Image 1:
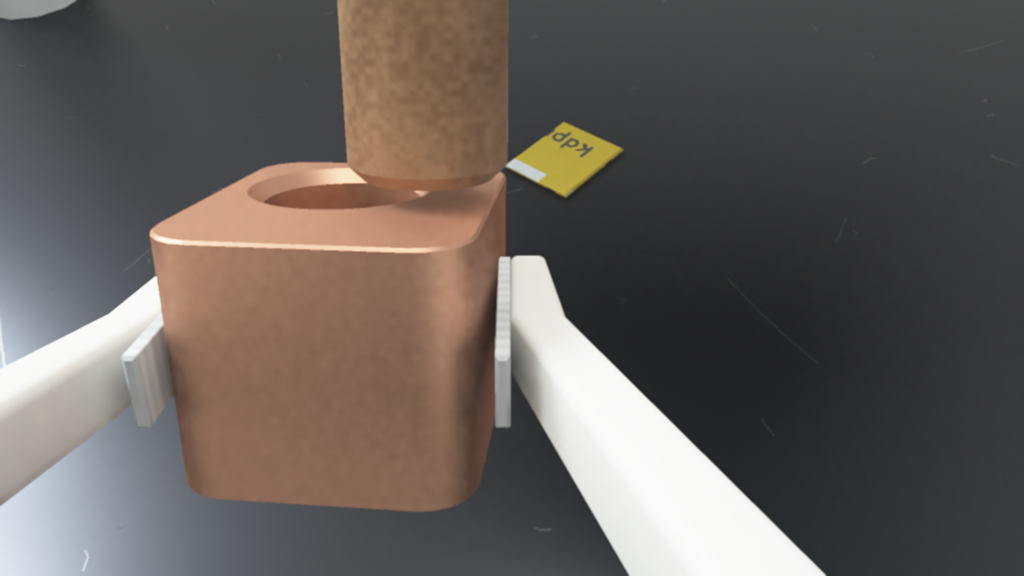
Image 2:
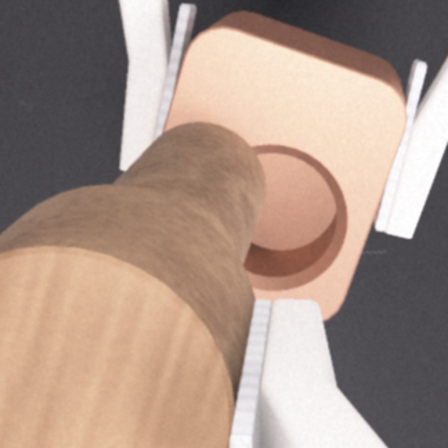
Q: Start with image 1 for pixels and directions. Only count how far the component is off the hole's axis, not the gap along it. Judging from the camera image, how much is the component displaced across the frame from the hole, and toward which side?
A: 12.2 mm toward the right
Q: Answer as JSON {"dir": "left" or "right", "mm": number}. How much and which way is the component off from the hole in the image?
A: {"dir": "right", "mm": 12.2}
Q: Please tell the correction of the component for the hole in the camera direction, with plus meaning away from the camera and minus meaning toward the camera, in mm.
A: +5.9 mm
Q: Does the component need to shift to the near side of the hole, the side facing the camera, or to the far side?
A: far
